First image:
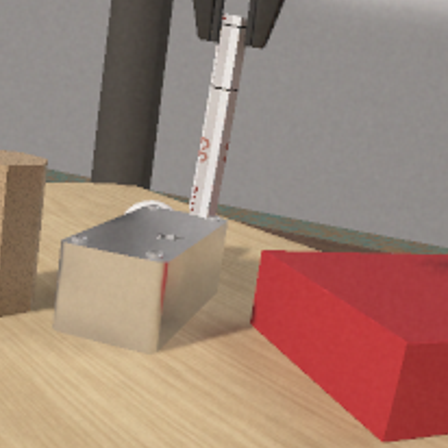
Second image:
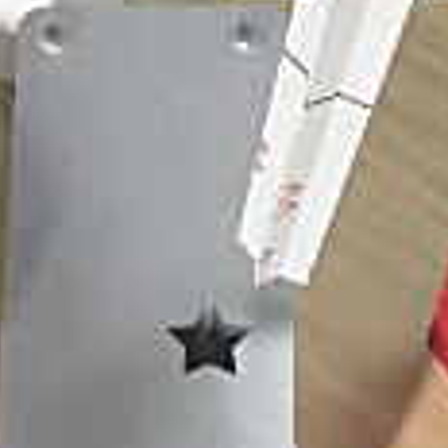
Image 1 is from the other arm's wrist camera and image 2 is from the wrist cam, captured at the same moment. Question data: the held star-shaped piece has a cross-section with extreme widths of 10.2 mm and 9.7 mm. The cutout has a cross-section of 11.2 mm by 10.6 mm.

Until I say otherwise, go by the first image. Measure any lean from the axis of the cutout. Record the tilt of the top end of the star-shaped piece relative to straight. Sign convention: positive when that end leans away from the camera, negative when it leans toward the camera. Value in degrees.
-7°
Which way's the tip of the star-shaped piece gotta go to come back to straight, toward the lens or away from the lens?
Toward
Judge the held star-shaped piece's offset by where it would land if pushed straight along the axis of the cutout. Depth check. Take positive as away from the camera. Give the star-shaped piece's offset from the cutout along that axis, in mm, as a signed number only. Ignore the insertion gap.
+6
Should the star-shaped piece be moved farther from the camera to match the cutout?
No
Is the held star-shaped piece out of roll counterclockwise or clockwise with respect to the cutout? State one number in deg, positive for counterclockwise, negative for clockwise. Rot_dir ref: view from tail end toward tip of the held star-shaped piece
1
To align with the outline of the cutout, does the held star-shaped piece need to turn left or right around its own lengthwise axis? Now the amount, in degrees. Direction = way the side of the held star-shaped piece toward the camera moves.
1 deg left
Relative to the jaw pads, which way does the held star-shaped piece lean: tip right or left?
Left
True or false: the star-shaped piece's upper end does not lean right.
false
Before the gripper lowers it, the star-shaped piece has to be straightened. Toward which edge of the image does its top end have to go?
Left
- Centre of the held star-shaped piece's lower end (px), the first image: (201, 213)
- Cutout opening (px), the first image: (169, 237)
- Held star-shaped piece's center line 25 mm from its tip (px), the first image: (212, 148)
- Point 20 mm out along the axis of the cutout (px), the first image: (176, 182)
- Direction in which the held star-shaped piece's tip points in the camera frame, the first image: [-0.14, 0.97, 0.22]
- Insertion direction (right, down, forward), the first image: [-0.11, 0.99, 0.10]
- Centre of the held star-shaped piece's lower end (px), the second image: (278, 252)
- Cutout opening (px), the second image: (209, 341)
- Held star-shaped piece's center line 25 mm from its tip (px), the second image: (306, 165)
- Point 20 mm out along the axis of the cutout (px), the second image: (210, 269)
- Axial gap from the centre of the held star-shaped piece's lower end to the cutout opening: 9 mm
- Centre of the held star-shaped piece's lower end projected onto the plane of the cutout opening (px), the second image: (275, 284)
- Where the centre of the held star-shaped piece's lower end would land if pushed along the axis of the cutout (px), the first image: (197, 237)
